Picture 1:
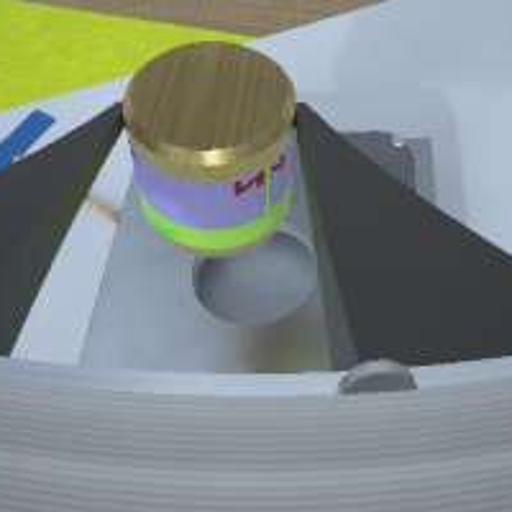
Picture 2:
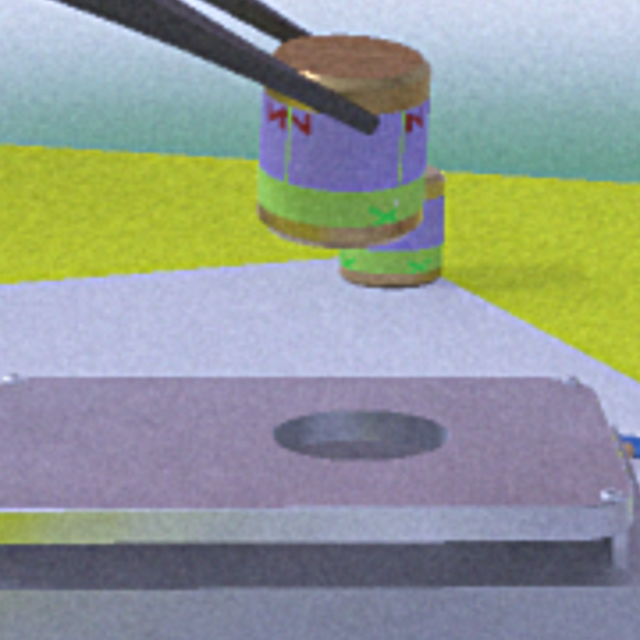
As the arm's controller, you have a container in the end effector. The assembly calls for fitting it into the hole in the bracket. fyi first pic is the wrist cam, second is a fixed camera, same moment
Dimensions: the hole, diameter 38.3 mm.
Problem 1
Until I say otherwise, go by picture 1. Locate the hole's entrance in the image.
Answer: [253, 269]
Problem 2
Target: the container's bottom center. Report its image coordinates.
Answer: [216, 199]
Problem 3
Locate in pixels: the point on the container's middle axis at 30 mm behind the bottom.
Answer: [210, 115]
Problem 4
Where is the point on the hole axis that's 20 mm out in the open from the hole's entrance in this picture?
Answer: [242, 234]
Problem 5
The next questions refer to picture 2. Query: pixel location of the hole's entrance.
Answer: [361, 434]
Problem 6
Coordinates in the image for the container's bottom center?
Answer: [339, 222]
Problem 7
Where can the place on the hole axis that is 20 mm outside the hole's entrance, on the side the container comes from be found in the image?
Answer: [363, 342]
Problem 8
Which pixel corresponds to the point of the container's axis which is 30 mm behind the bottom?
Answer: [346, 88]
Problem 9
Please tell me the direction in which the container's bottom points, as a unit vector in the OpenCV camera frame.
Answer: [-0.07, 0.98, 0.17]
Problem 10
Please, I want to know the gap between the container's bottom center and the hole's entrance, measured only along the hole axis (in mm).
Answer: 45.7 mm
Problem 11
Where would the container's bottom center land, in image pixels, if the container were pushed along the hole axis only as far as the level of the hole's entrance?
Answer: [333, 432]
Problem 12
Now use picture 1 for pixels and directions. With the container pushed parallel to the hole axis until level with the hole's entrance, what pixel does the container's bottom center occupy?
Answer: [246, 286]
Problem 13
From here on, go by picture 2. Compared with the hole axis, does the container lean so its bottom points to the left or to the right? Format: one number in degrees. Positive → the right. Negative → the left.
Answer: -2
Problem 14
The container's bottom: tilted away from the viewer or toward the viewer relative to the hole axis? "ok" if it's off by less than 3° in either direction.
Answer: away
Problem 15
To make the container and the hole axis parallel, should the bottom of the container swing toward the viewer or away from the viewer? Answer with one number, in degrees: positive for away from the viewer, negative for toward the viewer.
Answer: -9
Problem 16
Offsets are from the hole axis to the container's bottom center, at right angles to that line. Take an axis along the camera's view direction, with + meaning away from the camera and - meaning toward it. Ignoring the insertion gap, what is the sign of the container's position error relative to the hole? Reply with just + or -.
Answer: +
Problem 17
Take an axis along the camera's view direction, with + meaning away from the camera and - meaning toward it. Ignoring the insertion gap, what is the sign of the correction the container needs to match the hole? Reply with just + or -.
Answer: -
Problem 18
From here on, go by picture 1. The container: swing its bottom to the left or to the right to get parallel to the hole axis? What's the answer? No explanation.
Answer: right
